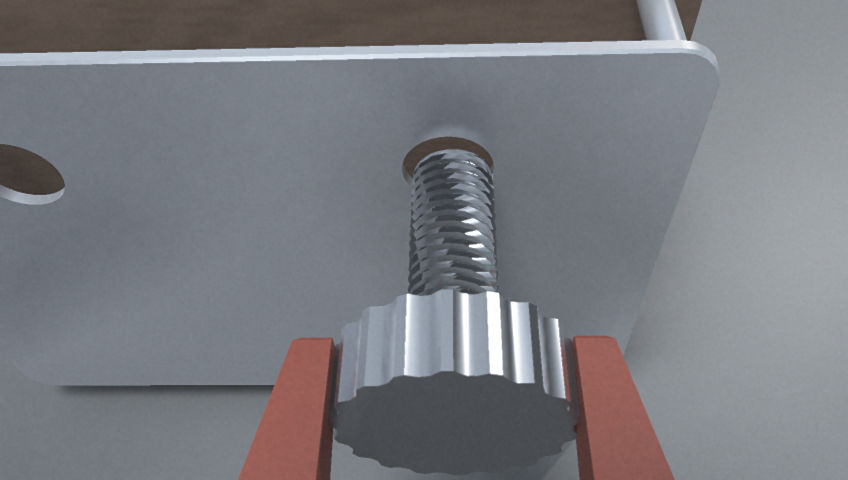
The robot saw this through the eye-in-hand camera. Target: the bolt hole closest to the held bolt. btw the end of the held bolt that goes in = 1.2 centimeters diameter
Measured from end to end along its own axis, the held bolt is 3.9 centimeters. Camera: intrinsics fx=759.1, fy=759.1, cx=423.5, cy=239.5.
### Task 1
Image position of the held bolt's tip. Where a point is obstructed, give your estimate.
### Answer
[452, 175]
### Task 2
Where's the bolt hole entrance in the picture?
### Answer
[447, 169]
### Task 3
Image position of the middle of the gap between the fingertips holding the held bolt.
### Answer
[452, 345]
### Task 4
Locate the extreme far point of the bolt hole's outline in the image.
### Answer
[448, 199]
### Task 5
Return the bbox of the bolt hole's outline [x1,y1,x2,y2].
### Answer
[402, 136, 493, 199]
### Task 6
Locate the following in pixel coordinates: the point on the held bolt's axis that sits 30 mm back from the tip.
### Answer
[453, 357]
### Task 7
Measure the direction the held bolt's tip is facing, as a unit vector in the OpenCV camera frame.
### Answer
[0.02, -0.79, 0.61]
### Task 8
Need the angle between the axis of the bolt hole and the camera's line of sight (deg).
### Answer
47 degrees
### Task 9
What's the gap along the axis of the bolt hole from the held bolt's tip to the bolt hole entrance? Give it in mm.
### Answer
1.4 mm
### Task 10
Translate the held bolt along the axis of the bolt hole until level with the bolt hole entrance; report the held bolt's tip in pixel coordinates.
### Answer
[452, 168]
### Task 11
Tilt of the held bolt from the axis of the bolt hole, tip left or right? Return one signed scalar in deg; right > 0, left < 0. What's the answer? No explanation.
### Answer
0
